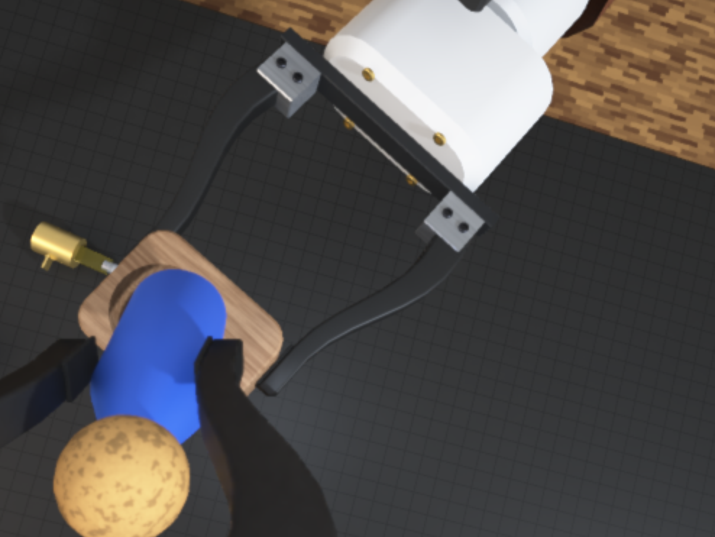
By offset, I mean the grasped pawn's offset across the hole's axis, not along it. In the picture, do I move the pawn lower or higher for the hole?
Move it higher in the picture.
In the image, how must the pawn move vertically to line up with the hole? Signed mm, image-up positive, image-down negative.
+2.7 mm
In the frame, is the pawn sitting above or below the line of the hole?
Below
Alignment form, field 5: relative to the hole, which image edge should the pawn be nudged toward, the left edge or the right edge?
Left edge
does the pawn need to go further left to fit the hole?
yes
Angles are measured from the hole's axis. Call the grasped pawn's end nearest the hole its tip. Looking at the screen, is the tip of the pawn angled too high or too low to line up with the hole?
Too high
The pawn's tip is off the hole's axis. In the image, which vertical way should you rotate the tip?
Down
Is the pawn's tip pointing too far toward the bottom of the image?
No
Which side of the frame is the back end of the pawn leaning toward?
Left
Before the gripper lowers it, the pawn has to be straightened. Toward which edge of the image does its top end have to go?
Right
